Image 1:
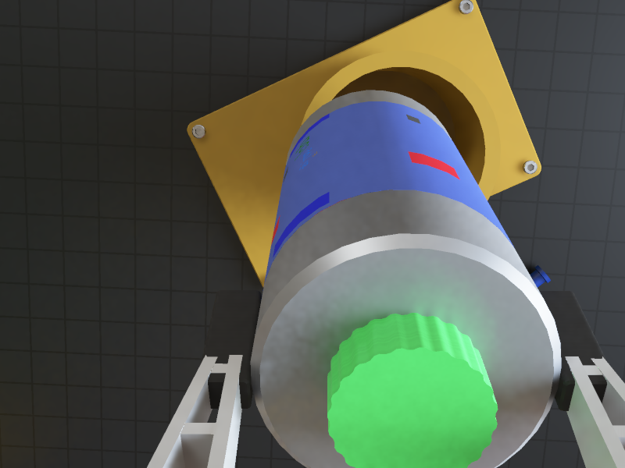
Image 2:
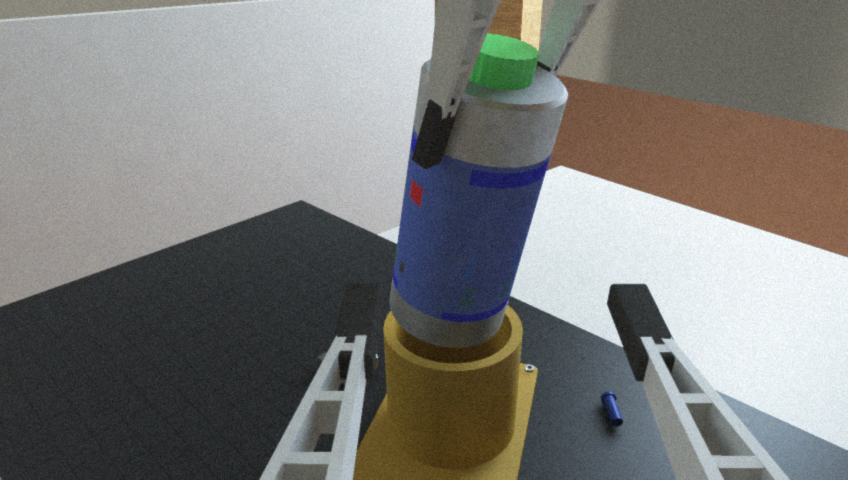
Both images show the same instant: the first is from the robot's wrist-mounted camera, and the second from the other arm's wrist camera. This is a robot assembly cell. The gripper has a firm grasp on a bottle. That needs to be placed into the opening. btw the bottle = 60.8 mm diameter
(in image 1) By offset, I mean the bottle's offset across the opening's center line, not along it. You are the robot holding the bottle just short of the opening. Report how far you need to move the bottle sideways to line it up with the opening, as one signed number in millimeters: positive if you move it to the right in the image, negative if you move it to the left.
+12 mm
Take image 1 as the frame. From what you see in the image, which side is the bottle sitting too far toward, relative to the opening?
The left
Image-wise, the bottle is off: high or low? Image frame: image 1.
Low
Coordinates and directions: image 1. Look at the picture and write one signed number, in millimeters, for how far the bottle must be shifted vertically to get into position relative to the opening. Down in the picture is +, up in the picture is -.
-5 mm
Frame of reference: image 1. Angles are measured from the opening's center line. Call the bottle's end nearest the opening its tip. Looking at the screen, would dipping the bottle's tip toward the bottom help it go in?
Yes
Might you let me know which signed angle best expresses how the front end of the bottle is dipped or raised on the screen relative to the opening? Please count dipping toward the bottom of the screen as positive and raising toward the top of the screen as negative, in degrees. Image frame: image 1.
-11.7°
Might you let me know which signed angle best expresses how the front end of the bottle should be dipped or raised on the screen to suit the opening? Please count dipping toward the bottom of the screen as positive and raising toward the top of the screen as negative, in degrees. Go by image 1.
+11.7°
